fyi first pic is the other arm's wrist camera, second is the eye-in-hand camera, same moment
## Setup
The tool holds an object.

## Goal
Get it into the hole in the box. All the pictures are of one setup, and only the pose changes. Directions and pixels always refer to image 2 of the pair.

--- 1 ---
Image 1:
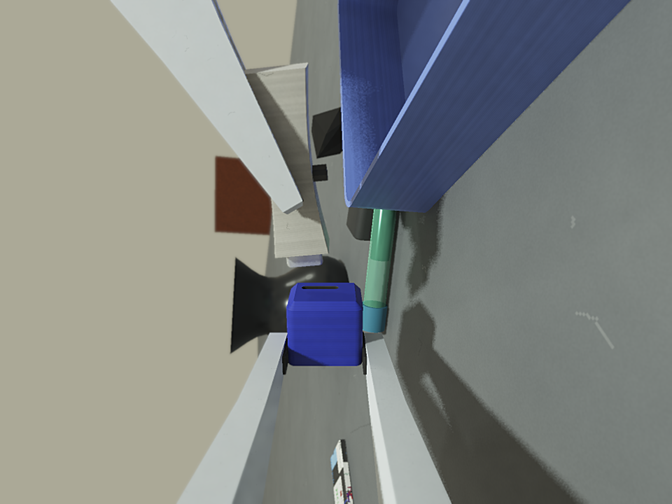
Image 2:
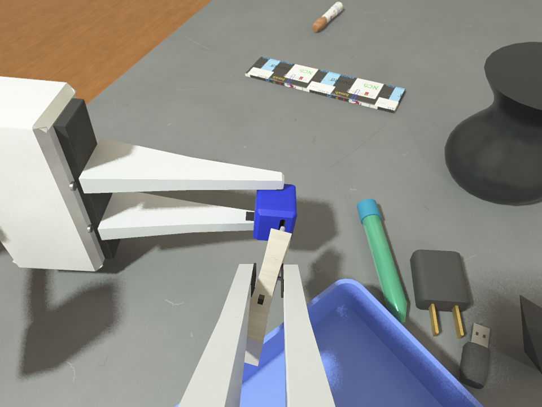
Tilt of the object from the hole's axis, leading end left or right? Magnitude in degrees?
right, 12°
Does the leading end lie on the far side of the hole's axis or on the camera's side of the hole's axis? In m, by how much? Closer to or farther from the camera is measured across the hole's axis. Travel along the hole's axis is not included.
camera's side, 0.0052 m
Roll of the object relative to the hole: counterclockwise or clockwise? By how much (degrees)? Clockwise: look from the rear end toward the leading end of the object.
clockwise, 1°
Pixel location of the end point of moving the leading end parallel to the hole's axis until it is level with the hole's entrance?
(281, 221)

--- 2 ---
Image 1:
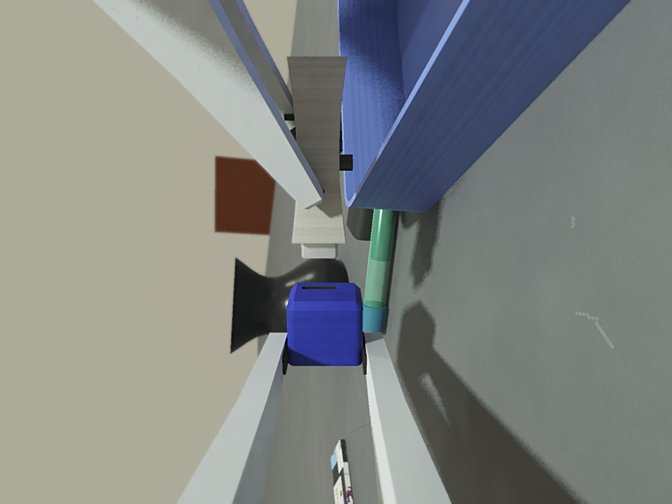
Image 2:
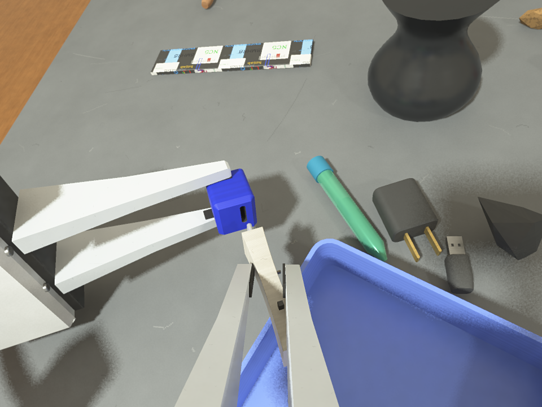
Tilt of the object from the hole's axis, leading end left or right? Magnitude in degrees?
0°
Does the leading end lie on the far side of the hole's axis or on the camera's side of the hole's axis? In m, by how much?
0.0000 m
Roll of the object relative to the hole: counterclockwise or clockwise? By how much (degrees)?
0°
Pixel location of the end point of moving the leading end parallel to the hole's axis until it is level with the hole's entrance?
(243, 214)

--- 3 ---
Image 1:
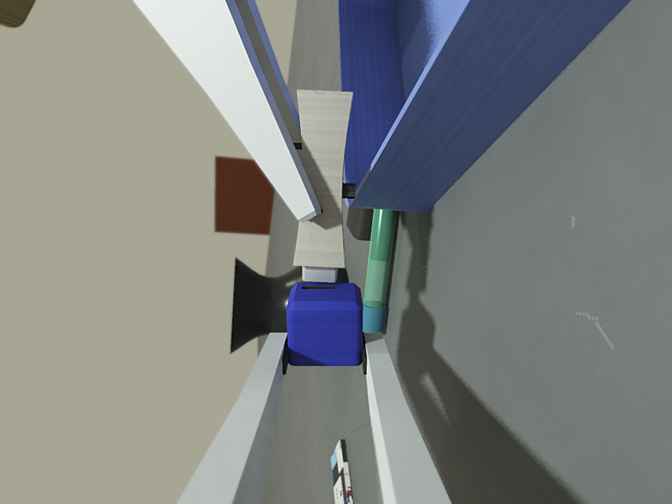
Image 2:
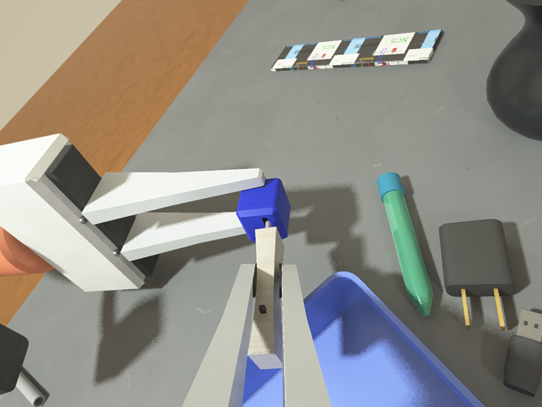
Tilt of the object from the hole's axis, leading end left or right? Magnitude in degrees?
left, 5°
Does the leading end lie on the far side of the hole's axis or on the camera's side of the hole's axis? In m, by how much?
camera's side, 0.0009 m
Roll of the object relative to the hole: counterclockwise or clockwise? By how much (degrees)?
clockwise, 2°
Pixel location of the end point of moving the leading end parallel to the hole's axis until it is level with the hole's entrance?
(271, 225)

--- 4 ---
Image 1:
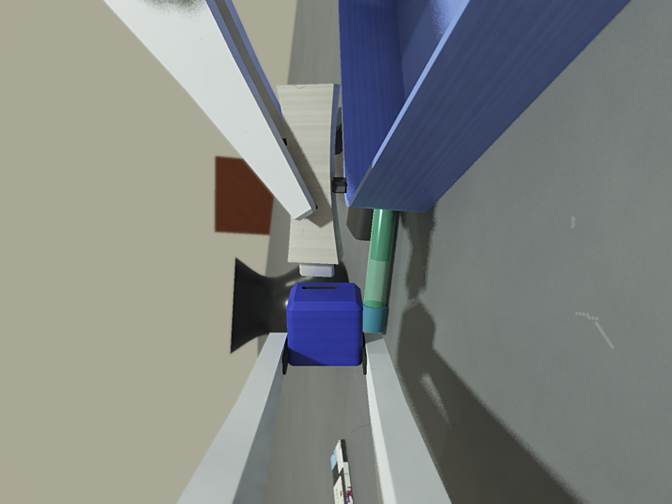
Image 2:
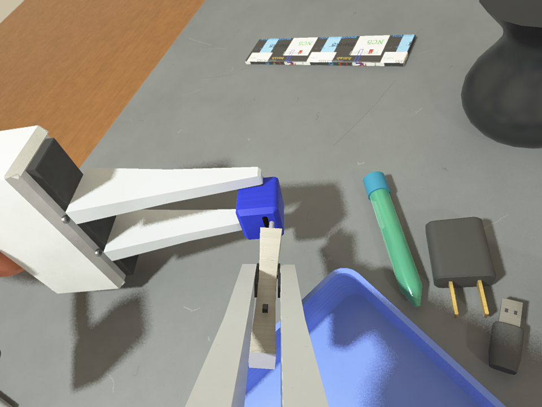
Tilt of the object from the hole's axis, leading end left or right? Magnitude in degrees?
right, 2°
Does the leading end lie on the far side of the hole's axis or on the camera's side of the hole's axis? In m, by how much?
camera's side, 0.0017 m
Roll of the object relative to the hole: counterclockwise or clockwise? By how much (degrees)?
clockwise, 11°
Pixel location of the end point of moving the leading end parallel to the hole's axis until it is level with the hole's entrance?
(271, 222)

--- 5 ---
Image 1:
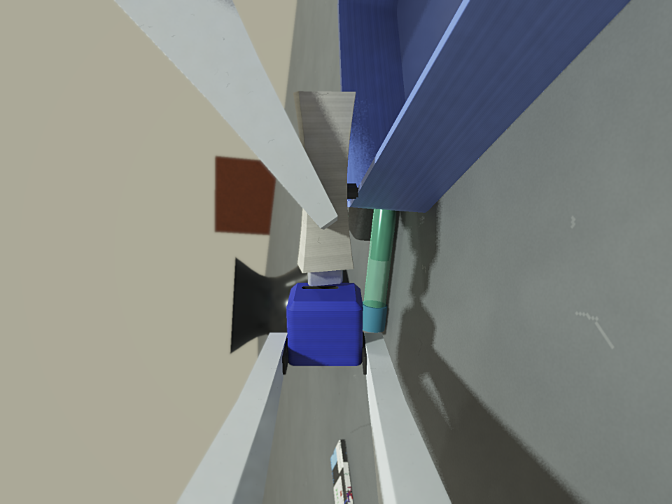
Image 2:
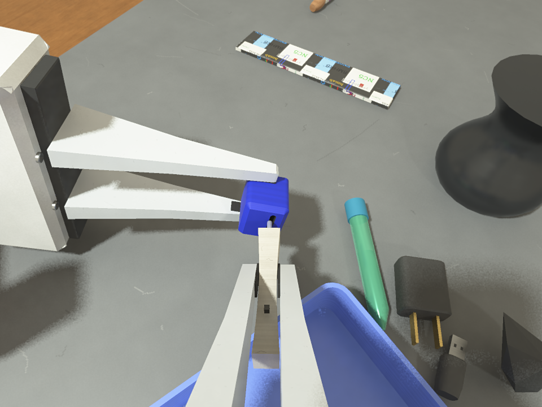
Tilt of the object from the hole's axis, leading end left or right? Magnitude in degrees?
0°
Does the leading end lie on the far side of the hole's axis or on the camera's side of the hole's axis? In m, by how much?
far side, 0.0019 m
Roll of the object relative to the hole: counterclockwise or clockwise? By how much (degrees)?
counterclockwise, 14°
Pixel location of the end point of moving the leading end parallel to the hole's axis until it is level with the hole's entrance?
(269, 225)
